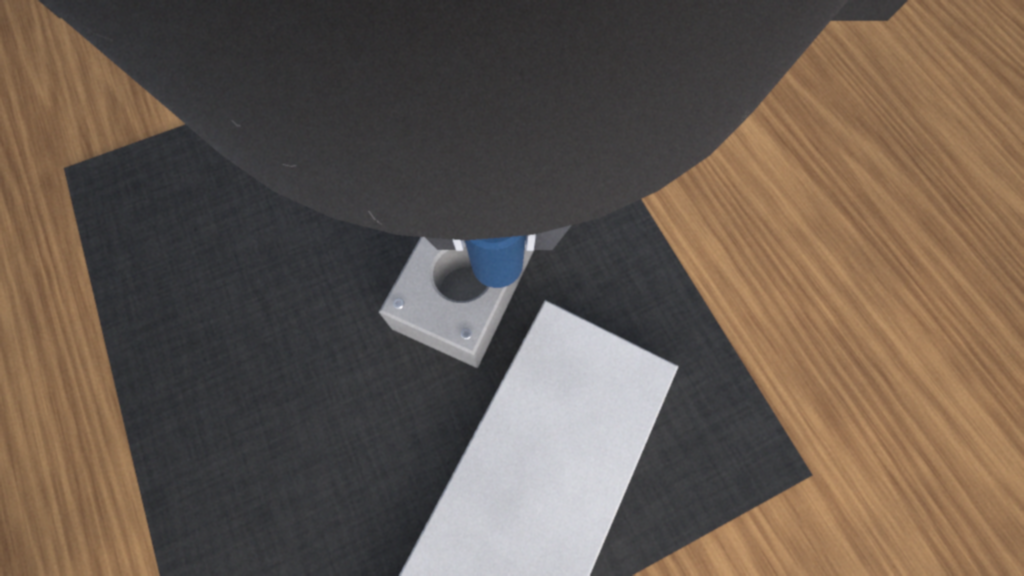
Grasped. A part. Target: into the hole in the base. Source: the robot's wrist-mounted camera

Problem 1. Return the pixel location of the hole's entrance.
(461, 272)
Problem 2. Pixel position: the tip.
(497, 263)
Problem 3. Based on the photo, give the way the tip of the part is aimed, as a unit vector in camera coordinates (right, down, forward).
[-0.01, 0.20, 0.98]
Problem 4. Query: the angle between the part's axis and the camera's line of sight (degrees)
14
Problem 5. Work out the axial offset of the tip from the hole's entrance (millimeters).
10
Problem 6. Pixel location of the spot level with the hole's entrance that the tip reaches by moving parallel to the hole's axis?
(497, 274)
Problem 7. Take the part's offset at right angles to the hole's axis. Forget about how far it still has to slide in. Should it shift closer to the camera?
No
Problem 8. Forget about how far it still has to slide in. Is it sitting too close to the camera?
Yes
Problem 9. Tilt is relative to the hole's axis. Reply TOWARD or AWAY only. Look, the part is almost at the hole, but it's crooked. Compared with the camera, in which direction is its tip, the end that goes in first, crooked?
AWAY
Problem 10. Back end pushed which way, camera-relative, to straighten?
Away from the camera.
